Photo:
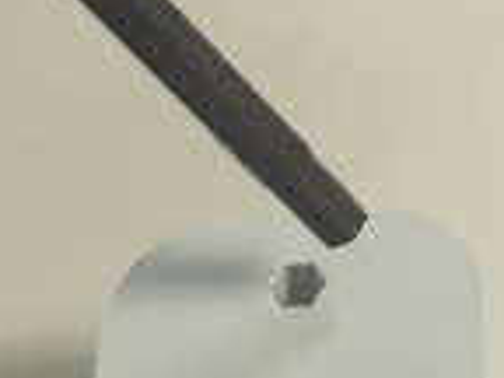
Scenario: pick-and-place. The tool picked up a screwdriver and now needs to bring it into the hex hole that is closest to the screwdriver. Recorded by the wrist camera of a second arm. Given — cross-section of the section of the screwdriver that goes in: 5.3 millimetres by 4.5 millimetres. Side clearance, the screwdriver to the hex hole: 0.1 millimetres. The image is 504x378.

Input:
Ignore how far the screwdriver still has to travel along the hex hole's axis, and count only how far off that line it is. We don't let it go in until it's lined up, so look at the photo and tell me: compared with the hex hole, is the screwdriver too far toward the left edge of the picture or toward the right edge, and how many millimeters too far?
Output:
Toward the right edge, 5.2 mm
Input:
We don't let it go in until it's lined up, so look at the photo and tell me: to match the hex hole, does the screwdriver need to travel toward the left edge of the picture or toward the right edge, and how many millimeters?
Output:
Toward the left edge, 5.2 mm
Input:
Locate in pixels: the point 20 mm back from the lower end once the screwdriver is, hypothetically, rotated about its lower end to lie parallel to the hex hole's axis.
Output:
[328, 80]
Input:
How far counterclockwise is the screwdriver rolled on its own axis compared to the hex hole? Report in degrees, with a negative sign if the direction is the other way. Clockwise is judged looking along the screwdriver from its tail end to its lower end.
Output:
-4
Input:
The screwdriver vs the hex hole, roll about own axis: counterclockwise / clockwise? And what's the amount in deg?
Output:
4 degrees clockwise
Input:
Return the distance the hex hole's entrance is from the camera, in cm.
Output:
17.7 cm
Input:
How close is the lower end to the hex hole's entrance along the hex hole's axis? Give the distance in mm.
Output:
7.4 mm
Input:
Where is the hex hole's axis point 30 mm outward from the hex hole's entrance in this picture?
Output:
[263, 66]
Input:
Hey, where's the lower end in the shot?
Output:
[345, 227]
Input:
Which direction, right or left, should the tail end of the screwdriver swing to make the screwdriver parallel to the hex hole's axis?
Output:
Right
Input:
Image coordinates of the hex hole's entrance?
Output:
[296, 284]
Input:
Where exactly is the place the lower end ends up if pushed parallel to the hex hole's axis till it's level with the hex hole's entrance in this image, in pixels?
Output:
[351, 276]
